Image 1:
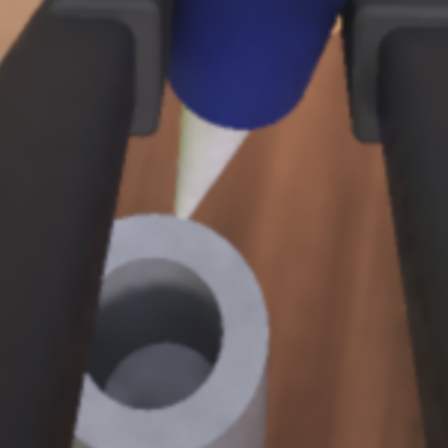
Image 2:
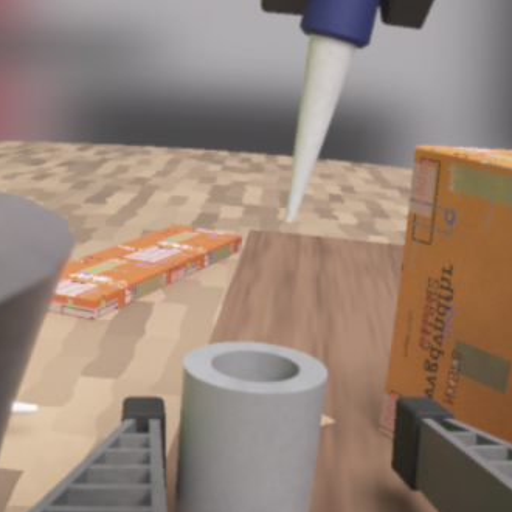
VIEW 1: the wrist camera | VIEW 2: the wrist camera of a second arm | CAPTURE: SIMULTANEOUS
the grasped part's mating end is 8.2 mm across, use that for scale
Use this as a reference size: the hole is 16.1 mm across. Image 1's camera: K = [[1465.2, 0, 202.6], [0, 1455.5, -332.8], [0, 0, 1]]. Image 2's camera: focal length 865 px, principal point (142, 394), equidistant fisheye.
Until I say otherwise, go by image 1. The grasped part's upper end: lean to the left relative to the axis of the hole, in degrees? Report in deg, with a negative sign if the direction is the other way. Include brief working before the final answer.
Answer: Tip at (182, 211)
30 mm back along its center line: (230, 77)
If it were straight, that would be at (169, 78)
The difference has a component of 59.8 px to the right
At about 11.99 px/mm, that's 59.8 / 11.99 = 5.0 mm
Its upper end leans asin(5.0 / 30) = 10° that way, so its tip points to the left
Final answer: -10

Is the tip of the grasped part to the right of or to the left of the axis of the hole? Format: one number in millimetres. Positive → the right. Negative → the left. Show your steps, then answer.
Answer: Tip at (182, 211), hole at (150, 331)
Gap along the axis ≈ 25.7 mm
Pushed straight in, it lands at (191, 295)
Its miss has a component of 45.2 px to the right
Scale that way ≈ 9.02 px/mm
Offset = 45.2 / 9.02 = 5.0 mm
Final answer: +5.0

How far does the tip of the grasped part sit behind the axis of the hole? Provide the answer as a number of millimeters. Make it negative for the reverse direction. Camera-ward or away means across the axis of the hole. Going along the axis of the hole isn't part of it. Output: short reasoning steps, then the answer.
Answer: Image 1: tip at (182, 211), hole at (150, 331)
Image 2: tip at (288, 221), hole at (255, 365)
Let g be the gap along the axis, d the offset away from image 1's camera, and s the offset to the right in image 1
s ≈ 5.0 mm
In image 1 it looks 10.1 mm out along the axis: 0.29 g + 0.96 d - 0.05 s = 10.1
In image 2 it looks 25.7 mm out along the axis: 0.94 g + 0.32 d + 0.11 s = 25.7
Solving: g = 25.7 mm, d = 3.0 mm
Final answer: +3.0

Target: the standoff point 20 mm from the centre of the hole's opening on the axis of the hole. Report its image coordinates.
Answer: (139, 270)

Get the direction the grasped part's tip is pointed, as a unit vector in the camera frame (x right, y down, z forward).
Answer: [-0.14, 0.65, 0.75]

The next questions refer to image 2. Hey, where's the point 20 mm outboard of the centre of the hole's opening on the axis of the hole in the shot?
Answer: (264, 256)

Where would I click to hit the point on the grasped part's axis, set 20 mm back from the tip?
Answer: (316, 111)

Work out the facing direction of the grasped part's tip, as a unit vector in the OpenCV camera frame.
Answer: [-0.21, 0.91, 0.36]

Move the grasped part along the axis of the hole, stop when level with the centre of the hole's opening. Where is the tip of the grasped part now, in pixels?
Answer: (276, 359)

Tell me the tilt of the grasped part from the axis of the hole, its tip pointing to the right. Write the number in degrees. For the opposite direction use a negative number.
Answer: -9

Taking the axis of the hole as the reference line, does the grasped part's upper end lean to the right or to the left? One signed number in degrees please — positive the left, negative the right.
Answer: -9
